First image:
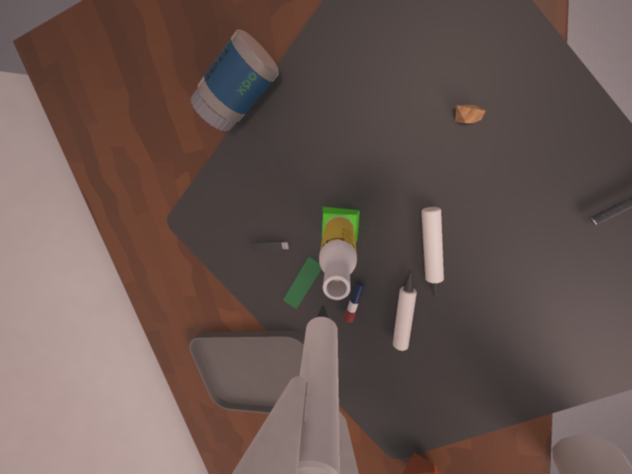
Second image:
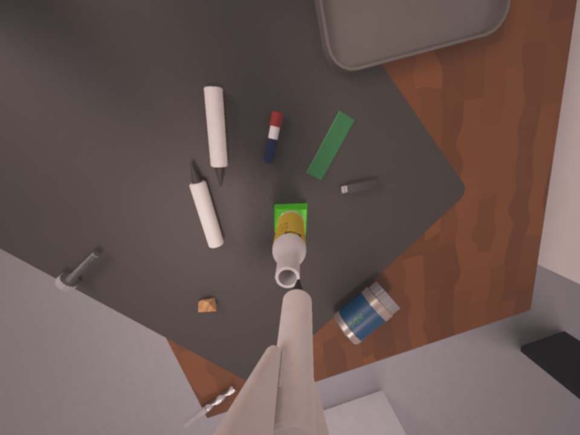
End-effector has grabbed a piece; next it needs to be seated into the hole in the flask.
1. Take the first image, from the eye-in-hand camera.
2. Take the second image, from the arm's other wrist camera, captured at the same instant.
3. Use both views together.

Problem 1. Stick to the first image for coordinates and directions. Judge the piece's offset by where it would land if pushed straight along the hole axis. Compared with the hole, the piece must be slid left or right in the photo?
Right
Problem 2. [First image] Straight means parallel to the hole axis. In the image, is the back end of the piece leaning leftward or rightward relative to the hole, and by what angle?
Rightward, 2°
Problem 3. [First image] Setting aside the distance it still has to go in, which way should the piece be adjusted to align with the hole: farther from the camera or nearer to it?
Nearer
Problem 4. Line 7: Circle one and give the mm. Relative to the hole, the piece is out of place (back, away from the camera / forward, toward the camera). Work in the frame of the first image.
Back, away from the camera, 6 mm
